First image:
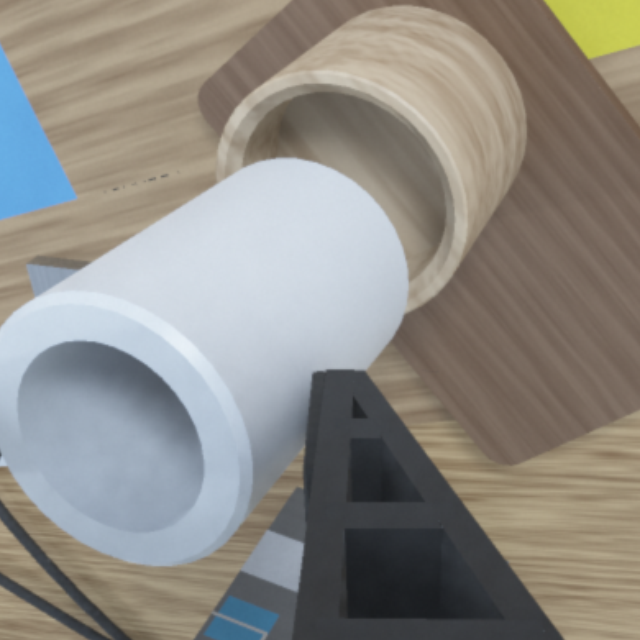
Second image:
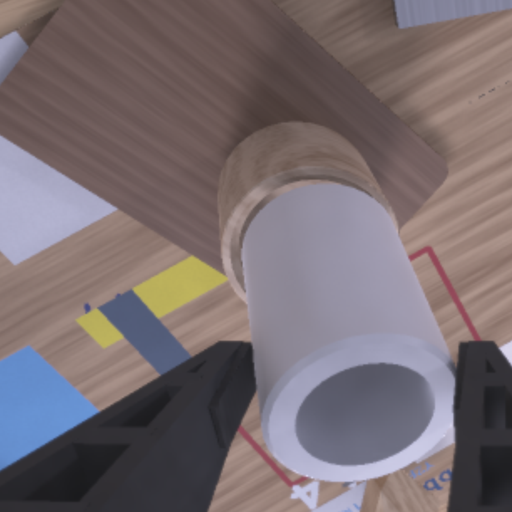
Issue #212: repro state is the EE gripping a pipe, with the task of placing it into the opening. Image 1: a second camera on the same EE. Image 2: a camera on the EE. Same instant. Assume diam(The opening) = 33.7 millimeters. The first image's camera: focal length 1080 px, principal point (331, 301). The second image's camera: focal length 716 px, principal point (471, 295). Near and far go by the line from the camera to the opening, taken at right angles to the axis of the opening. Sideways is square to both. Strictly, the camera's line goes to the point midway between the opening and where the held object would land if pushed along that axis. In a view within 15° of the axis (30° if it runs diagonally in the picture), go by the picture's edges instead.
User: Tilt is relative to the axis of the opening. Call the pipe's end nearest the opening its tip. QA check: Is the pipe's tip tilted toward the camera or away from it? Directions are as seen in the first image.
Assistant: The tip is tilted 6° away from the camera.
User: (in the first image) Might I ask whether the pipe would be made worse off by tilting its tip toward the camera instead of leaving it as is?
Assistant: No
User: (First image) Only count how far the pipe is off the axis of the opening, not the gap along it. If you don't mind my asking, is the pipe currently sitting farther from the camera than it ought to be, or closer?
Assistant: farther
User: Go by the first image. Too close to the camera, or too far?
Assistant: Too far.
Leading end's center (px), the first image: (299, 269)
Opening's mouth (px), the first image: (335, 203)
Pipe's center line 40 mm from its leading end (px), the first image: (156, 396)
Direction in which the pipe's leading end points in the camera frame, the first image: [0.38, -0.39, 0.84]
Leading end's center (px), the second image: (322, 252)
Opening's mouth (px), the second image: (314, 251)
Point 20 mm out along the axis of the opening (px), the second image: (327, 292)
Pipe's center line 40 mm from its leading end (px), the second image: (356, 376)
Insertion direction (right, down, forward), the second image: [-0.31, -0.49, 0.82]
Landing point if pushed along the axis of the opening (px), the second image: (314, 230)
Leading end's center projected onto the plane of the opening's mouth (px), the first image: (331, 234)
